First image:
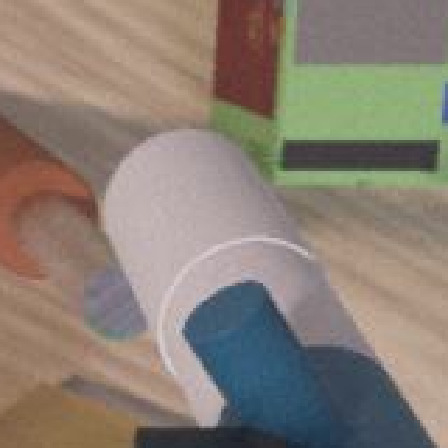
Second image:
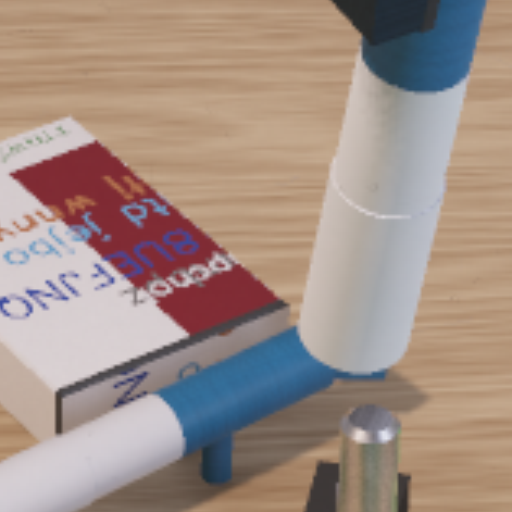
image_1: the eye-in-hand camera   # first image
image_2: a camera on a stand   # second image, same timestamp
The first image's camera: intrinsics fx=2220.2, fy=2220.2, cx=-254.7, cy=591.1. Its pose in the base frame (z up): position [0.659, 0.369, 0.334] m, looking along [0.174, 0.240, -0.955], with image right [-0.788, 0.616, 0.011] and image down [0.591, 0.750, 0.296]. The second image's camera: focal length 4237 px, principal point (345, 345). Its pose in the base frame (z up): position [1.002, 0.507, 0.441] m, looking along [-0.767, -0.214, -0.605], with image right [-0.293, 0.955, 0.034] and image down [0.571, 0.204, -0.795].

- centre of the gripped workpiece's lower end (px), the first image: (182, 204)
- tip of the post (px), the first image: (122, 302)
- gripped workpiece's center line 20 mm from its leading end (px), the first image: (234, 298)
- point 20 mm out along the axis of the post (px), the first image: (170, 350)
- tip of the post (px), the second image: (371, 418)
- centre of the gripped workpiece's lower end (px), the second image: (353, 333)
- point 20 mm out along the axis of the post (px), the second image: (378, 270)
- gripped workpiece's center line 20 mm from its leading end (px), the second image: (381, 206)
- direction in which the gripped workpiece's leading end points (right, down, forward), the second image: [-0.15, 0.68, 0.72]
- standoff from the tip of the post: 0.47 cm
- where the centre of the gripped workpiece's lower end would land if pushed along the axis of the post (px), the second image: (351, 367)
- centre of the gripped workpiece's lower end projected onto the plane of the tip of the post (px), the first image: (170, 196)
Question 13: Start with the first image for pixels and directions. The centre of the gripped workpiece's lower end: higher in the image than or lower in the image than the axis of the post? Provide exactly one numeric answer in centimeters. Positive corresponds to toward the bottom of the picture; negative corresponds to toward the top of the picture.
-0.85
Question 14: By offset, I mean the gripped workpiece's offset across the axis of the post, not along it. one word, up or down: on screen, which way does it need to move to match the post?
down
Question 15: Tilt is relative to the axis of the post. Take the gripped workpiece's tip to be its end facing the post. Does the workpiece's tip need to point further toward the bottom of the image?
Yes
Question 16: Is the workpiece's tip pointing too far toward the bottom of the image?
No
